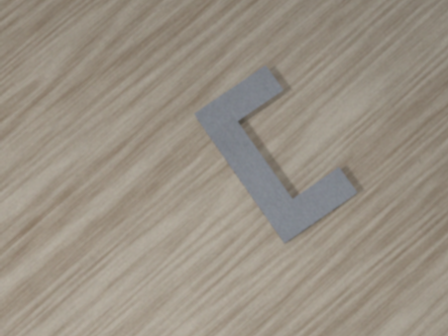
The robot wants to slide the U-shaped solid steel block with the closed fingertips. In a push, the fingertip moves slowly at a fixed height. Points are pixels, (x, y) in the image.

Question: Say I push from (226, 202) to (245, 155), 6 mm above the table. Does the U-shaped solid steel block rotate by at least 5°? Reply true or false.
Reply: true
